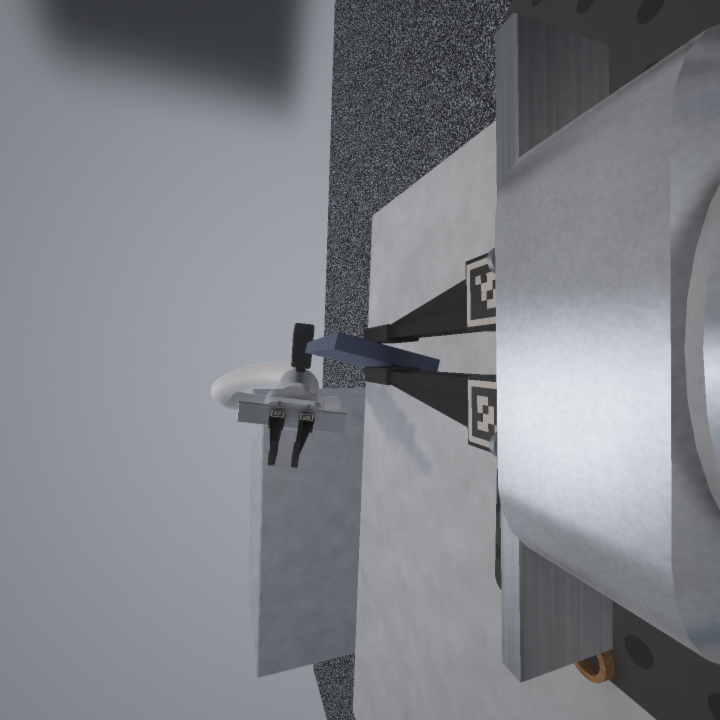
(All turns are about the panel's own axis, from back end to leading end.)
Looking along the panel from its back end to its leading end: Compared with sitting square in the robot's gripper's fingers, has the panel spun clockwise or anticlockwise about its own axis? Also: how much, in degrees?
Clockwise, 15°

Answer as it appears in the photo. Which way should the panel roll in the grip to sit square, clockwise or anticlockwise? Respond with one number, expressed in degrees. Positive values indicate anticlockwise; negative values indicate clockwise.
15

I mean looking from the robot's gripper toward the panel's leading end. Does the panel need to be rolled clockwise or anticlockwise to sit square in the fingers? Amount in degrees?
Anticlockwise, 15°

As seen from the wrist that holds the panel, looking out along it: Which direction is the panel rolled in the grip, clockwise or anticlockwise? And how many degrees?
Clockwise, 15°
